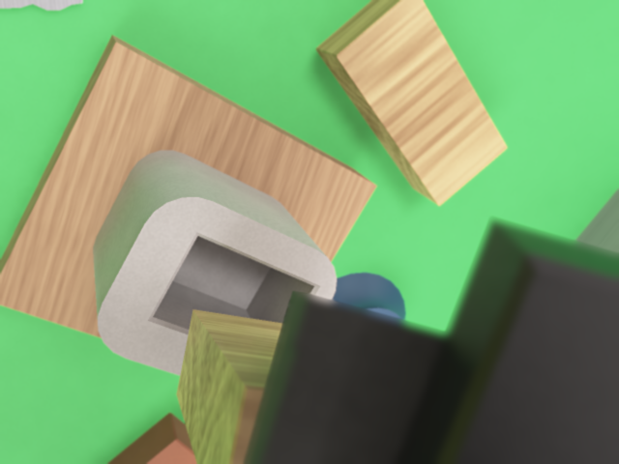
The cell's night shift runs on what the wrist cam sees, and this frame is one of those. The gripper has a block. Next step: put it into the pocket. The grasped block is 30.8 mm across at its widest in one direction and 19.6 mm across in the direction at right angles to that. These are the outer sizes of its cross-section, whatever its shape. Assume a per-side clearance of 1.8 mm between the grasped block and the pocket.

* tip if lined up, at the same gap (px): (250, 330)
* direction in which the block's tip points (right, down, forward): [-0.28, -0.05, 0.96]
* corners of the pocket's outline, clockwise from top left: (198, 237), (315, 287), (271, 360), (153, 318)

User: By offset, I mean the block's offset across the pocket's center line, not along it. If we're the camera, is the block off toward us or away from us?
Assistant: away from us

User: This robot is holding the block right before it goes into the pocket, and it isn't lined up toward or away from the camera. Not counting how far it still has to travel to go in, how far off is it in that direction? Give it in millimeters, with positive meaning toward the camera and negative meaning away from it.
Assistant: -7 mm
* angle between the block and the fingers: 21°
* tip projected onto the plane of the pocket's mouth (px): (236, 330)
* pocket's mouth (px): (237, 302)

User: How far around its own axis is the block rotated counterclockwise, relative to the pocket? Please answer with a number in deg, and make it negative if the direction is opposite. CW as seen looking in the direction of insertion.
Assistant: 14

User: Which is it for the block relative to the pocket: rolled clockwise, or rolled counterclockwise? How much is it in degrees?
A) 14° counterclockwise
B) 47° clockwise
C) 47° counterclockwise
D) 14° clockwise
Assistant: A
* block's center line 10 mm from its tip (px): (258, 370)

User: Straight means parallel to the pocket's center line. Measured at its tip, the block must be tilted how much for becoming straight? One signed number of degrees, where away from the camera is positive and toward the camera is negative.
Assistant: -18°
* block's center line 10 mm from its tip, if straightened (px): (260, 384)
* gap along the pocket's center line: 14 mm
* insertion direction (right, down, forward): [-0.32, -0.37, 0.87]
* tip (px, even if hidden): (249, 360)
